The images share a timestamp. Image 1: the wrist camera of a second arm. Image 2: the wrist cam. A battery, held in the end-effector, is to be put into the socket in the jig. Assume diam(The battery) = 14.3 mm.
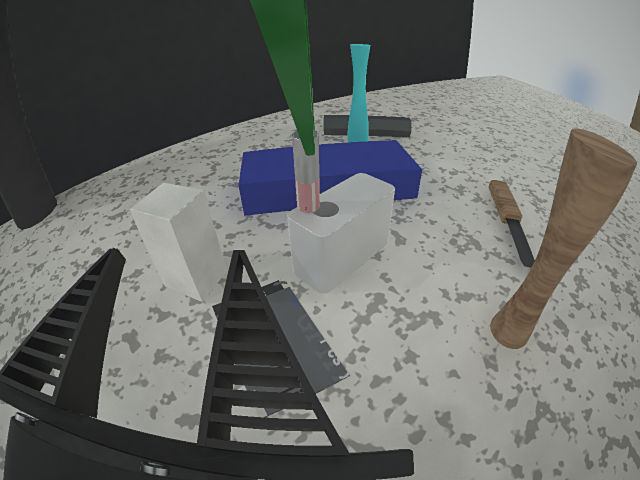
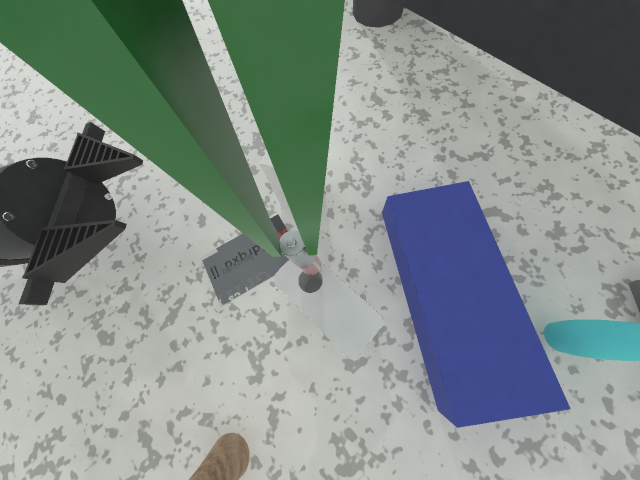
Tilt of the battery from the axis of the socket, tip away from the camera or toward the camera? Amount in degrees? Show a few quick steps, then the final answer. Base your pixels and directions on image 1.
If it were straight, the battery would be seen about 56° from end-on
It's seen about 51° from end-on
Its upper end leans 56 - 51 = 5° toward the camera, so its tip points away from the camera
Final answer: Away, 5 degrees
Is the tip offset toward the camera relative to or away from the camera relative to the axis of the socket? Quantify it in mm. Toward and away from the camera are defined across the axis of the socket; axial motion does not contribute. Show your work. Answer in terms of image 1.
Image 1: tip at (308, 206), socket at (325, 209)
Image 2: tip at (311, 264), socket at (310, 280)
Let g be the gap along the axis, d the offset away from image 1's camera, and s the offset to the right in image 1
s ≈ -10.5 mm
In image 1 it looks 2.1 mm out along the axis: 0.82 g + 0.57 d + 0.02 s = 2.1
In image 2 it looks 6.7 mm across the axis (right is positive): 0.84 d - 0.54 s = 6.7
Solving: g = 2.0 mm, d = 1.2 mm
Final answer: Away, 1.2 mm
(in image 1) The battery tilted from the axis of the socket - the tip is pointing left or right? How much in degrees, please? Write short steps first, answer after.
Tip at (308, 206)
30 mm back along its center line: (306, 165)
If it were straight, that would be at (306, 163)
The difference has a component of 0.4 px right
At about 1.75 px/mm, that's 0.4 / 1.75 = 0.2 mm
Its upper end leans asin(0.2 / 30) = 0° that way
Final answer: 0 degrees
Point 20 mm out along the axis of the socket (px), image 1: (325, 181)
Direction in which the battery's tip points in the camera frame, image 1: [0.01, 0.72, 0.69]
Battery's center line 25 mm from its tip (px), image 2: (303, 255)
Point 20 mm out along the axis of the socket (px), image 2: (306, 274)
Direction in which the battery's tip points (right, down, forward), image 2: [0.17, 0.32, 0.93]
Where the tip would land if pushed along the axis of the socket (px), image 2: (311, 265)
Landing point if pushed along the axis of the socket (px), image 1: (308, 208)
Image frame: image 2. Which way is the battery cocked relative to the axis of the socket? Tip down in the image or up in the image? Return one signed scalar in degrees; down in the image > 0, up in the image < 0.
-1
